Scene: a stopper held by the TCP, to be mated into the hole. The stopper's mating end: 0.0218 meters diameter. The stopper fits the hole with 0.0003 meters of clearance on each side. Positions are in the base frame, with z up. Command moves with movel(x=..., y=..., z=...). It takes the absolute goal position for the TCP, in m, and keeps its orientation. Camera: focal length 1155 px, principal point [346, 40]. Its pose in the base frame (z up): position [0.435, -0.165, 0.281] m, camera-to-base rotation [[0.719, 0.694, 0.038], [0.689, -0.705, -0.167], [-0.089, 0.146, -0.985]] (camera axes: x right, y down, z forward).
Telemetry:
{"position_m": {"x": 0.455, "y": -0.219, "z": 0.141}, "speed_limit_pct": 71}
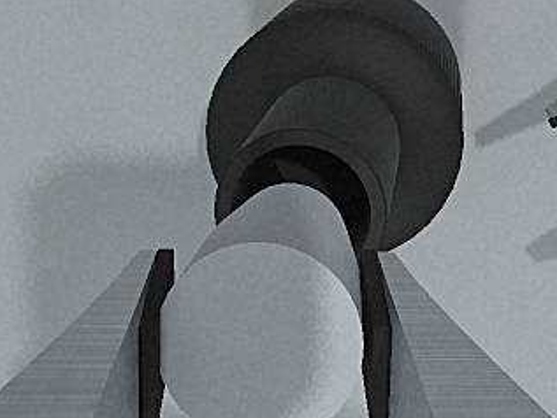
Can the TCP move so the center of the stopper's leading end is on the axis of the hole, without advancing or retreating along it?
movel(x=0.455, y=-0.218, z=0.141)
